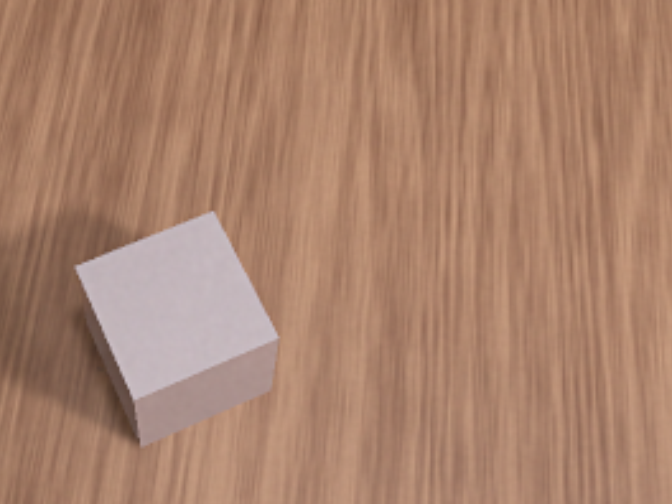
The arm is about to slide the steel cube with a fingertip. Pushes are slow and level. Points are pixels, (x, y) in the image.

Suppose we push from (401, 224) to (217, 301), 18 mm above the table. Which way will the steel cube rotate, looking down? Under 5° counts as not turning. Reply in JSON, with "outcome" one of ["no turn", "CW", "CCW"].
{"outcome": "no turn"}
